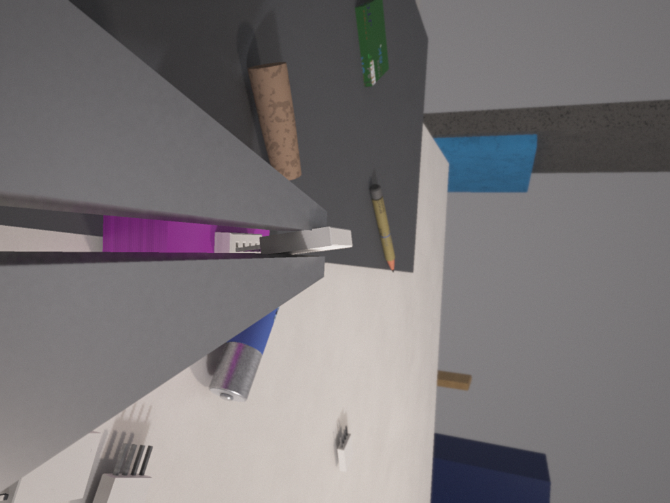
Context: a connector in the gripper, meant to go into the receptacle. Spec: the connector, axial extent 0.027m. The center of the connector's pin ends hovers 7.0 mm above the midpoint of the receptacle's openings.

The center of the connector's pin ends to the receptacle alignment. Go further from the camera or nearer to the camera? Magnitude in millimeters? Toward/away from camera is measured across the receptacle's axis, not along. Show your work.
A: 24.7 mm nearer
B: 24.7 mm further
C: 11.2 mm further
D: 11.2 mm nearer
Tip at (247, 250), receptacle at (247, 244)
Gap along the axis ≈ 7.0 mm
Pushed straight in, it lands at (225, 249)
Its miss has a component of 22.0 px nearer to the camera
Scale that way ≈ 1.97 px/mm
Offset = 22.0 / 1.97 = 11.2 mm
So: C

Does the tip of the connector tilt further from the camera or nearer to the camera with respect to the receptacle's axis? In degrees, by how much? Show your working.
If it were straight, the connector would be seen about 58° from end-on
It's seen about 59° from end-on
Its back end leans 59 - 58 = 1° further from the camera, so its tip points nearer to the camera
So: 1° nearer

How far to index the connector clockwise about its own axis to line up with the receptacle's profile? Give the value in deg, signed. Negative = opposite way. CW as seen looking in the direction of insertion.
-1

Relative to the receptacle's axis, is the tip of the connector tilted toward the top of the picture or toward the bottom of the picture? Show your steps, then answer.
Tip at (247, 250)
20 mm back along its center line: (316, 240)
If it were straight, that would be at (316, 254)
The difference has a component of 13.5 px toward the top of the picture
At about 3.98 px/mm, that's 13.5 / 3.98 = 3.4 mm
Its back end leans asin(3.4 / 20) = 10° that way, so its tip points toward the bottom of the picture
So: Down

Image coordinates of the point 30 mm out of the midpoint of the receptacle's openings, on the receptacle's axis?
(343, 249)

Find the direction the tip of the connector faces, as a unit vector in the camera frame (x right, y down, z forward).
[-0.93, 0.12, 0.35]
